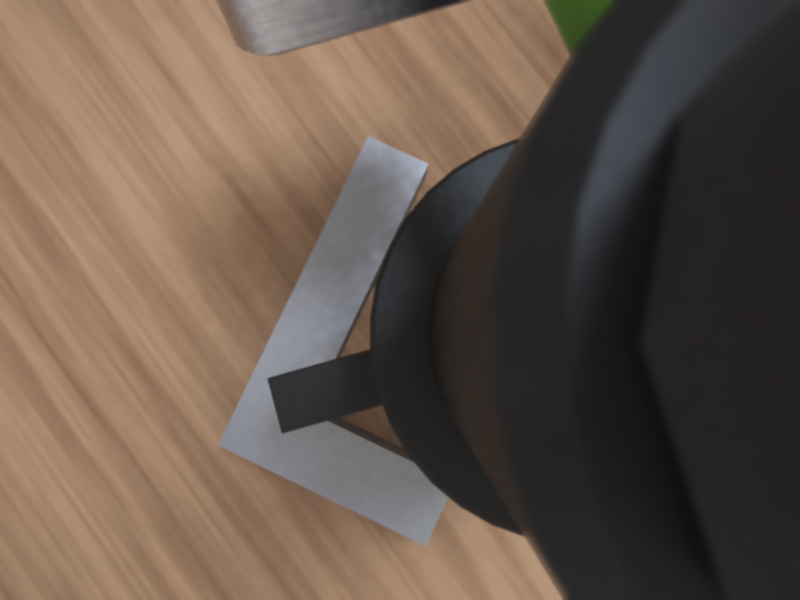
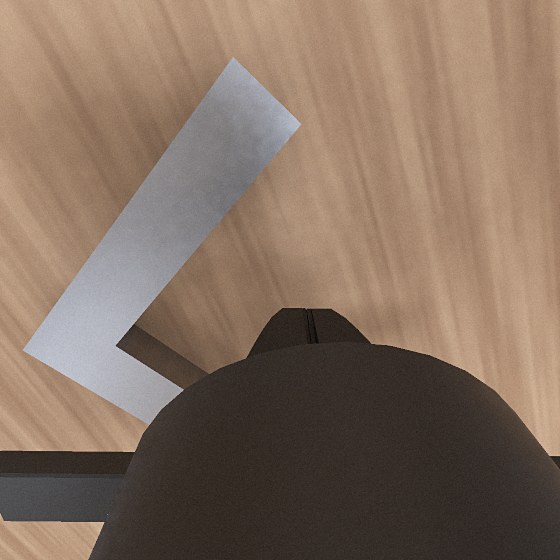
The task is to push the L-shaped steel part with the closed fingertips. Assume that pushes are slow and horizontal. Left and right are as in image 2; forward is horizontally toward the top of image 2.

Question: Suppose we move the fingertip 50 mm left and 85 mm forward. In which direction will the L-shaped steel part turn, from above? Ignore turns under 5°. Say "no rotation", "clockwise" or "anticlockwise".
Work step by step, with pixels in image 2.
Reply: The push goes from (306, 316) to (138, 53).
In image 2, it goes mostly up.
The center of mass is at (157, 296).
The push's line passes right of the center of mass.
Pushing up, right of the center of mass, turns it counterclockwise.
Answer: anticlockwise
